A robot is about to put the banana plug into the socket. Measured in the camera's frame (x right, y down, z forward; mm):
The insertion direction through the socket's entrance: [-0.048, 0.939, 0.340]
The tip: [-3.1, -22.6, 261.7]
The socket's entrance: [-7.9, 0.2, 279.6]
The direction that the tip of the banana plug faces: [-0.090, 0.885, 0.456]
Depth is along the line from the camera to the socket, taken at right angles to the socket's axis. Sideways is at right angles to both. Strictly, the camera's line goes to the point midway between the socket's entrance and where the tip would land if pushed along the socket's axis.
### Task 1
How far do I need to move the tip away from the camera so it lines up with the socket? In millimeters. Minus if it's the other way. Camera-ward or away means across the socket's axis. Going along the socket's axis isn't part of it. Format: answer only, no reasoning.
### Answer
+9.1
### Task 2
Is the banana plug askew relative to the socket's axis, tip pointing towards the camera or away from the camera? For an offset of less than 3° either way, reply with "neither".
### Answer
Away
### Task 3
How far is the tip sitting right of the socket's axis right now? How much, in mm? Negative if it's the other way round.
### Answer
+3.4
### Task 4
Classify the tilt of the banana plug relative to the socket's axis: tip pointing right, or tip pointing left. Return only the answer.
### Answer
Left
